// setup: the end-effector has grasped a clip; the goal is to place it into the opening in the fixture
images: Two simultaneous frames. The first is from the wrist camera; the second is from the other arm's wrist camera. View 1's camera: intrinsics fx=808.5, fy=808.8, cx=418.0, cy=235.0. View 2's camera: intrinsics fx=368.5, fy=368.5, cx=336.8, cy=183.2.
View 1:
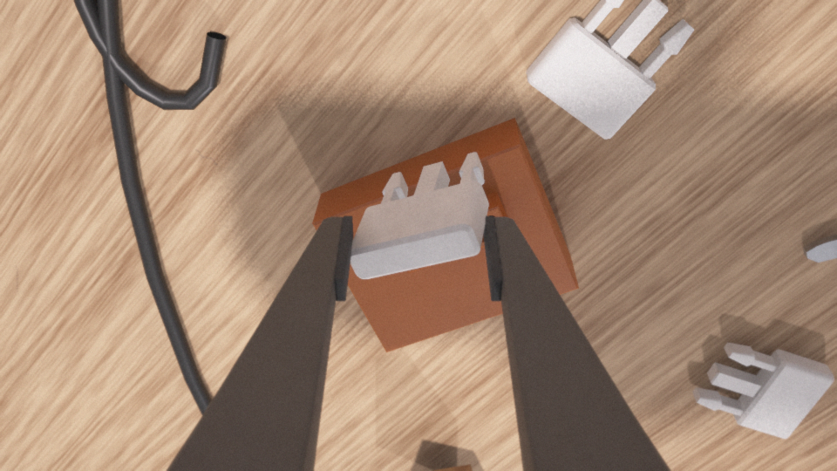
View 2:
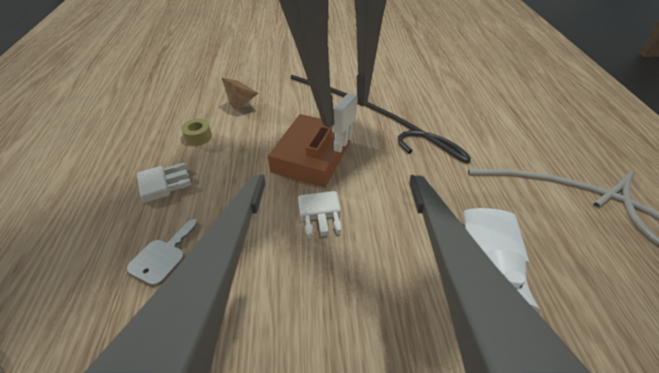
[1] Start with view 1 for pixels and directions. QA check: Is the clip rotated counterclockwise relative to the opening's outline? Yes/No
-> No
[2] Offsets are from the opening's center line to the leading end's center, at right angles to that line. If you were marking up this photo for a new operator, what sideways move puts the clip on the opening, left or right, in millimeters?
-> Right, 4 mm
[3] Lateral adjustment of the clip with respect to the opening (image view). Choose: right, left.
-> Right
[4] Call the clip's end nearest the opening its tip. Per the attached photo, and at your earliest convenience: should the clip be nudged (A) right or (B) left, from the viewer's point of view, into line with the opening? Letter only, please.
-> A
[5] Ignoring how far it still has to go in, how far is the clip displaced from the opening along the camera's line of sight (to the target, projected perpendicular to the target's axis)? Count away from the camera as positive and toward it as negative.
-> -22 mm
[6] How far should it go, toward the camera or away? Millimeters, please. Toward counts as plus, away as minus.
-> -22 mm
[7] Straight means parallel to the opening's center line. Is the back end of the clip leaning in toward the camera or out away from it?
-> away
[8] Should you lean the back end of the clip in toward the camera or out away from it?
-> toward
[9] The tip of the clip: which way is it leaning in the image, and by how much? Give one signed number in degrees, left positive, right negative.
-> -8°
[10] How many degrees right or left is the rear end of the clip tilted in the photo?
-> 8° left.
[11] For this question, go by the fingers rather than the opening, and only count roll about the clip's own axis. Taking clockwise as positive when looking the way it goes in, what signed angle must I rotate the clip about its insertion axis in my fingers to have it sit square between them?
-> 22°
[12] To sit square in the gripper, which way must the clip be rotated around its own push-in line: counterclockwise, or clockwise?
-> It must be rotated clockwise, by 22 degrees.
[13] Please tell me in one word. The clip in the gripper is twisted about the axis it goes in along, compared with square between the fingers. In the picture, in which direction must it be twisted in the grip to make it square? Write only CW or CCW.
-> CW
